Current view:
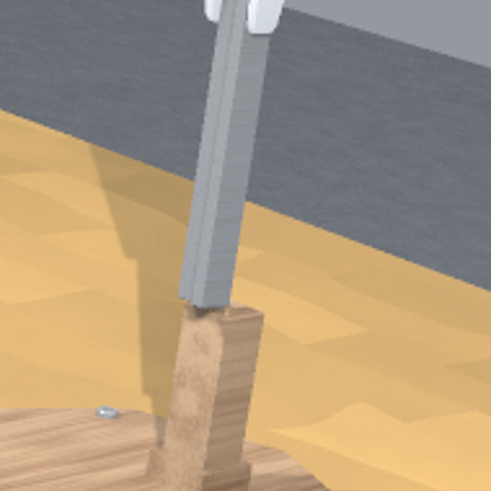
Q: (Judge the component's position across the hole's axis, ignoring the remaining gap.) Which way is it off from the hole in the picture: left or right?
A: Left
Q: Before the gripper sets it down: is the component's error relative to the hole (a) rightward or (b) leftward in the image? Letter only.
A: b
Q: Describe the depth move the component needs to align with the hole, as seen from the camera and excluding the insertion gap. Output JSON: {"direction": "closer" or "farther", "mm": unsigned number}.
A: {"direction": "farther", "mm": 6.6}
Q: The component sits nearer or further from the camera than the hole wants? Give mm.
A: Nearer, 6.6 mm.
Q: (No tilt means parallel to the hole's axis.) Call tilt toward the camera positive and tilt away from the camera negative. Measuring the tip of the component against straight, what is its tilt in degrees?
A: +6°
